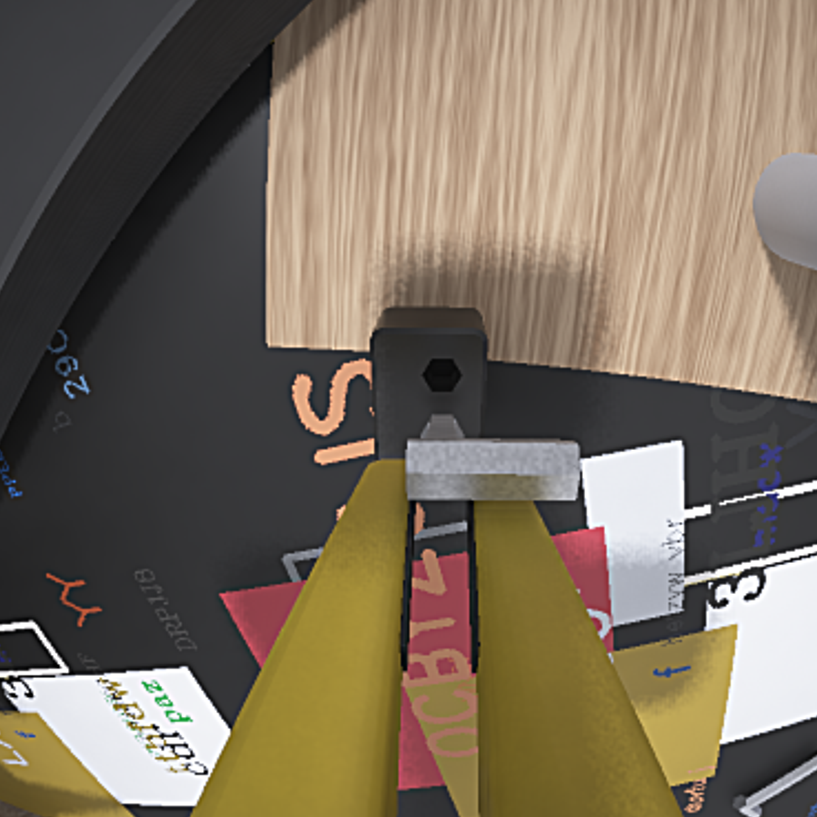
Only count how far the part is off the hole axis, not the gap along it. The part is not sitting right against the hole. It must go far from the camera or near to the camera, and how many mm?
Near to the camera, by 9.0 mm.
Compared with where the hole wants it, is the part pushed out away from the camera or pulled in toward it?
Pushed out
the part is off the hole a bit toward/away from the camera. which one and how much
away, 9.0 mm
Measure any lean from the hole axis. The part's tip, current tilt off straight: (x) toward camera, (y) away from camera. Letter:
y
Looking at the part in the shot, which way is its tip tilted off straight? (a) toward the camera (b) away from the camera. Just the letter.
b
